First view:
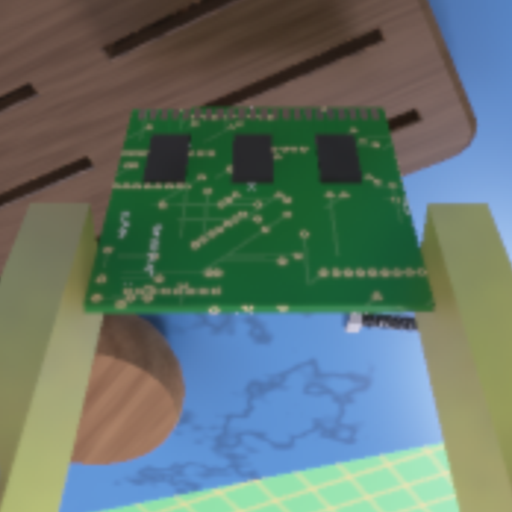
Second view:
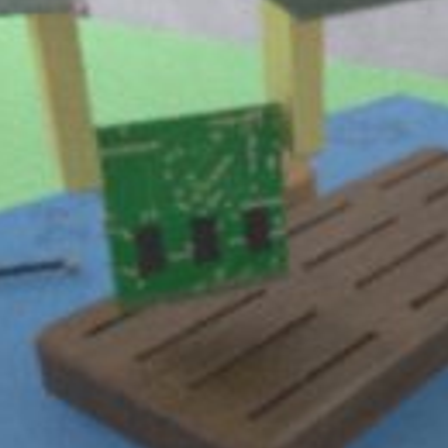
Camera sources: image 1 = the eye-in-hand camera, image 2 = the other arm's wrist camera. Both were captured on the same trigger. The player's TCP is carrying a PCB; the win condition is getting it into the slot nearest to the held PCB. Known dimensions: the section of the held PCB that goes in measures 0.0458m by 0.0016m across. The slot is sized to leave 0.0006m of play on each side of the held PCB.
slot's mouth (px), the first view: (266,85)
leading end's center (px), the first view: (258,111)
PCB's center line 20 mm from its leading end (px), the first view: (258,177)
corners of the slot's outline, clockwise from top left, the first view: (156,126), (378,29), (384,41), (163,136)
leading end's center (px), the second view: (206,295)
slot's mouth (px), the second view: (204,322)
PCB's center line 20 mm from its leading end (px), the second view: (198,225)
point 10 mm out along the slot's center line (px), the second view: (200,288)
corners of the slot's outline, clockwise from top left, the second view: (131,358), (261,287), (268,290), (138,361)
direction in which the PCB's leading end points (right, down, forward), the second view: [0.01, 0.85, 0.52]
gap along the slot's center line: 7 mm
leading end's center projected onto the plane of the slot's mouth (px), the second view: (208,318)
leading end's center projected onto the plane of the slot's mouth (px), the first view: (258,91)
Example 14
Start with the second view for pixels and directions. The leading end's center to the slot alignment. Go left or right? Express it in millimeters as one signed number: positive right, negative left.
-1
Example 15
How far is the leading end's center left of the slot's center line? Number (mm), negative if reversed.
-1
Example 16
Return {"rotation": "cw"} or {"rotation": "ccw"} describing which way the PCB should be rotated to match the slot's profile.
{"rotation": "ccw"}
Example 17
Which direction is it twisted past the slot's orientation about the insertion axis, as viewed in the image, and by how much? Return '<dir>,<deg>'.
clockwise,27
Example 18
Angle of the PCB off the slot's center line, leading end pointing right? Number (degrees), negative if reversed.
0
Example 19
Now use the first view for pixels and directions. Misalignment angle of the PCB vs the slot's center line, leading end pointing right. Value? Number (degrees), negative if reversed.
0
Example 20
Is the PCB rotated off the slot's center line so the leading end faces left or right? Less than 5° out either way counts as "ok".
ok
